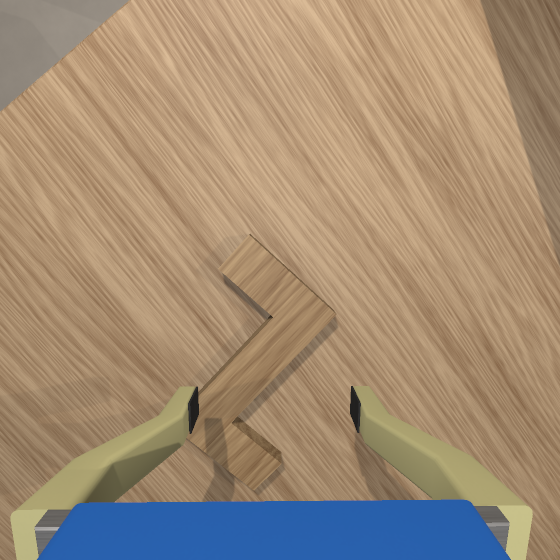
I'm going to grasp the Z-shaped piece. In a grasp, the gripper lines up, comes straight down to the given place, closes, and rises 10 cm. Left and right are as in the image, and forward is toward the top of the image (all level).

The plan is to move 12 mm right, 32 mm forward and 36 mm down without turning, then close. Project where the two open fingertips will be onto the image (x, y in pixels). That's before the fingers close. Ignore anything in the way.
(231, 313) and (359, 313)

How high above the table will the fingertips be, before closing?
5 mm

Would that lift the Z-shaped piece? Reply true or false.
true

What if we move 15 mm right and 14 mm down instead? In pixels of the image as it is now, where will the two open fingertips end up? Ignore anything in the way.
(233, 386) and (373, 385)

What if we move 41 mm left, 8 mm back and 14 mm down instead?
(125, 401) and (265, 401)

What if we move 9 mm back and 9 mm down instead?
(203, 407) and (345, 406)

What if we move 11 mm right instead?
(221, 400) and (373, 399)
